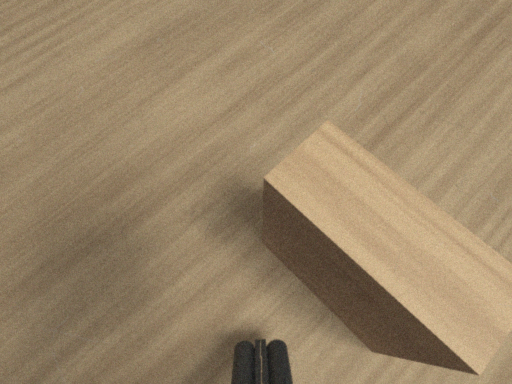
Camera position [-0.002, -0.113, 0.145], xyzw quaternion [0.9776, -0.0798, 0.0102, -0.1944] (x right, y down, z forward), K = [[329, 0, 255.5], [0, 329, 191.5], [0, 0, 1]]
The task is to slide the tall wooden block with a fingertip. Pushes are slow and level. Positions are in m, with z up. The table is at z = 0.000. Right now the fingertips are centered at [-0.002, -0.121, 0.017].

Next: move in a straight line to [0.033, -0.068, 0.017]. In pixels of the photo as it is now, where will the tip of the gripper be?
[325, 197]

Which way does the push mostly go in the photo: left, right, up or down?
up

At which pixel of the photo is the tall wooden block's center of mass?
[354, 257]

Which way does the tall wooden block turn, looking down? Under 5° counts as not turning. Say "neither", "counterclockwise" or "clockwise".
clockwise

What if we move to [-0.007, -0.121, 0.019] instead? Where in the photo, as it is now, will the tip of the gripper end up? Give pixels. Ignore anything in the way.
[246, 354]

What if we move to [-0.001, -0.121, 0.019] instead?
[266, 350]
